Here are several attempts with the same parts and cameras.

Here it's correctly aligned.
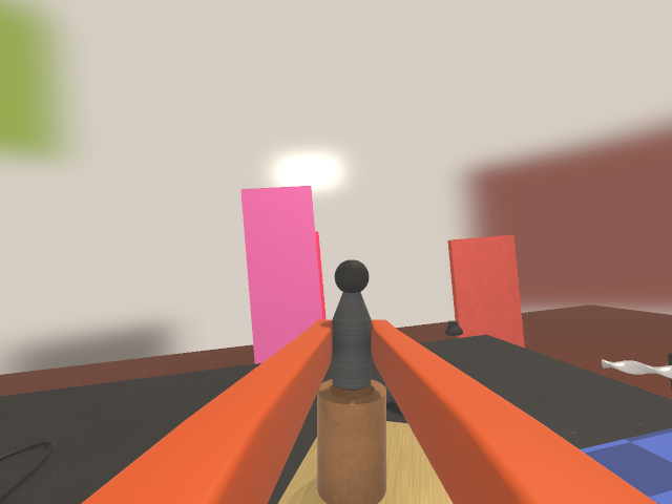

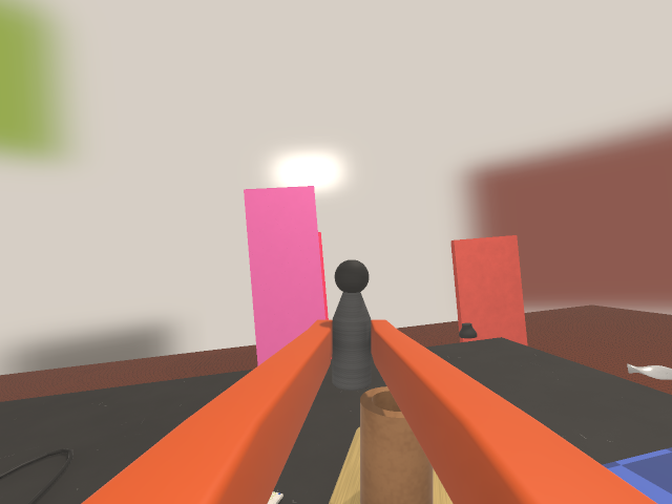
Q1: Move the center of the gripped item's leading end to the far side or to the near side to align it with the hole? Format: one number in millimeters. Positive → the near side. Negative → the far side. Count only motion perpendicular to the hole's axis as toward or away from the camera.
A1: +3.8

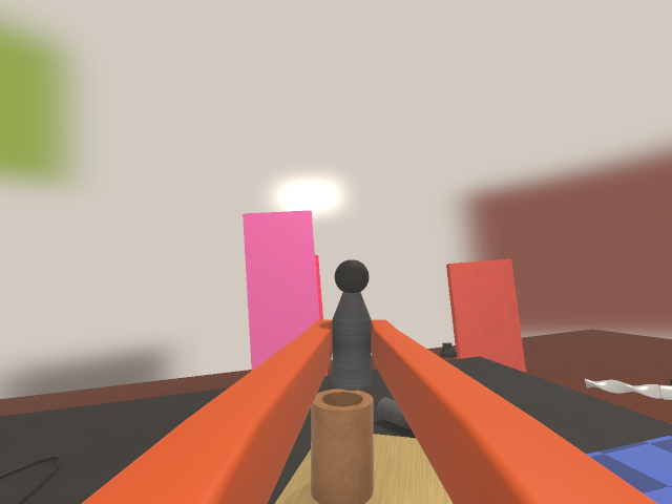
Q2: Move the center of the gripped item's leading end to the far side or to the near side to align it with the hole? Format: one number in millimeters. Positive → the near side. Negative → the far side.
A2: -16.7

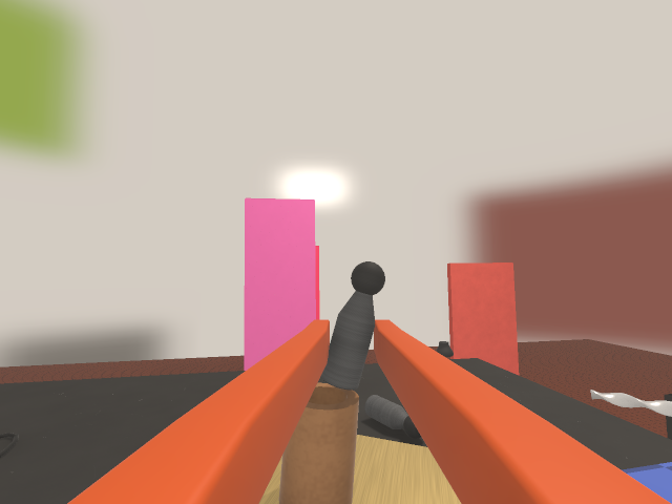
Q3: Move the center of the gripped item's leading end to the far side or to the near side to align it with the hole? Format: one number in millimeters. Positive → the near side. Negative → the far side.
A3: +3.7

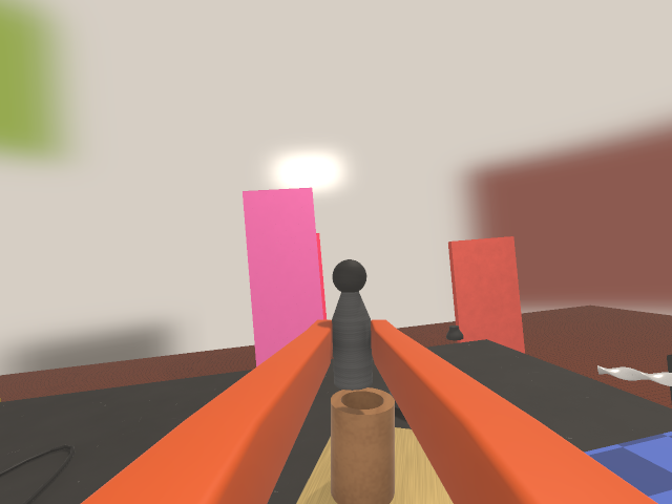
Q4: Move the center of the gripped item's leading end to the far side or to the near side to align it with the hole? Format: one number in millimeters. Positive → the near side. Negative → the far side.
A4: -11.0

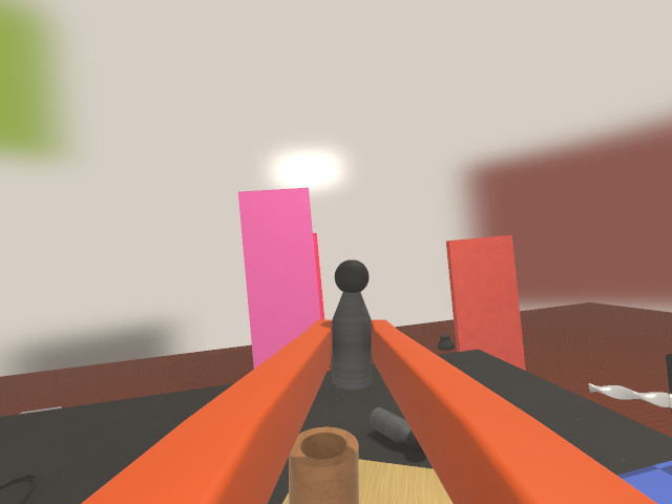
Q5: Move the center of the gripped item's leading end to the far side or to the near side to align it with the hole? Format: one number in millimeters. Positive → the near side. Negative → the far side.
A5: +0.6

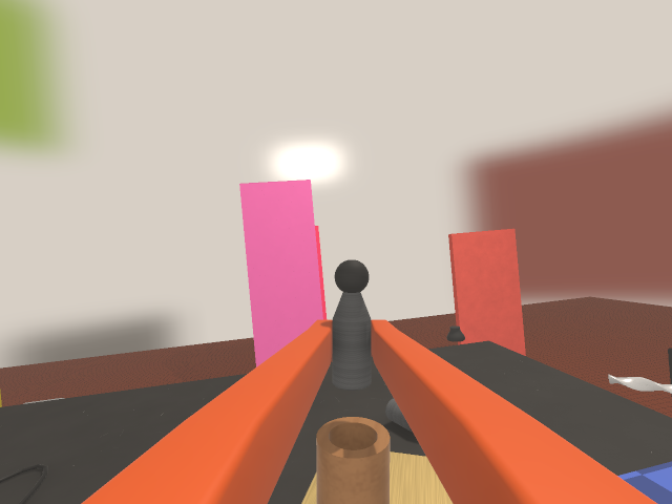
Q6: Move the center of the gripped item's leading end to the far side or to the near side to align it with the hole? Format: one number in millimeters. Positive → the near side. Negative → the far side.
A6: +7.9
